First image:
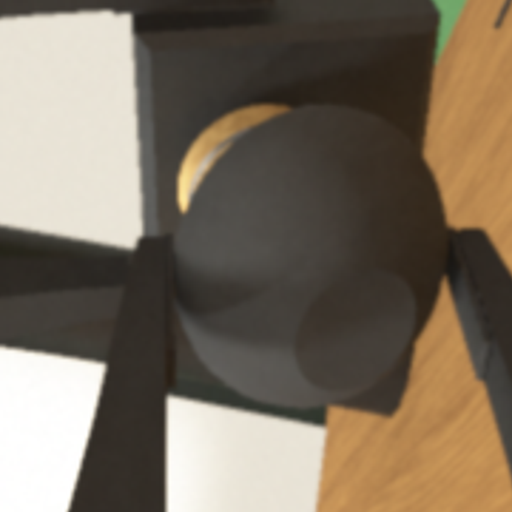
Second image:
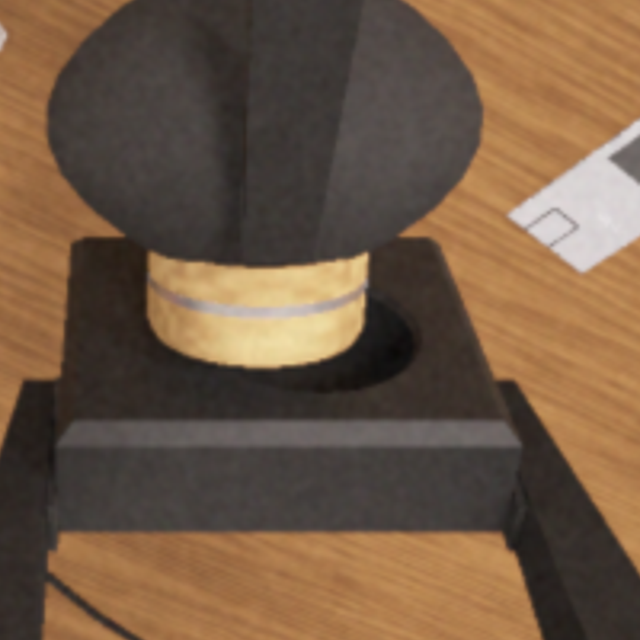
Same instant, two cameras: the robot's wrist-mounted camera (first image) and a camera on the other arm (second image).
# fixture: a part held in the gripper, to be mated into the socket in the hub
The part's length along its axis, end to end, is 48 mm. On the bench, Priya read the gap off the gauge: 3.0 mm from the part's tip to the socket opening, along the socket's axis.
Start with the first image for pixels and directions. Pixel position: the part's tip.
(252, 172)
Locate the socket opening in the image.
(270, 198)
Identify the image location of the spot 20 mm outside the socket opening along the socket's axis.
(288, 261)
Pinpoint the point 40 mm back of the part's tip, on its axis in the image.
(335, 301)
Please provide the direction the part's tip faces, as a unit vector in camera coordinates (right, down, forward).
[-0.29, -0.58, 0.77]
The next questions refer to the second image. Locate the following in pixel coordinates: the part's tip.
(255, 327)
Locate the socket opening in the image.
(309, 328)
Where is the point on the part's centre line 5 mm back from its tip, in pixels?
(256, 294)
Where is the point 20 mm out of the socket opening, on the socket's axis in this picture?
(320, 205)
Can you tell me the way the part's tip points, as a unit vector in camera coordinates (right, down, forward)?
[0.01, 0.92, 0.40]
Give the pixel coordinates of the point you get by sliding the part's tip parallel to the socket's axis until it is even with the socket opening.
(253, 344)
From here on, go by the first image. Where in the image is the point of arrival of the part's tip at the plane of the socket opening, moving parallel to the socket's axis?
(249, 163)
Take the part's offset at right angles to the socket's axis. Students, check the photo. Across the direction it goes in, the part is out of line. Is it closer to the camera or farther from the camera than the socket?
Closer
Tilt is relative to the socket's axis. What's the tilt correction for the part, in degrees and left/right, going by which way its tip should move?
11° right
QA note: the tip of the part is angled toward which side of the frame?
Left
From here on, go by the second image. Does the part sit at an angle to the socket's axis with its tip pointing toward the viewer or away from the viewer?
toward
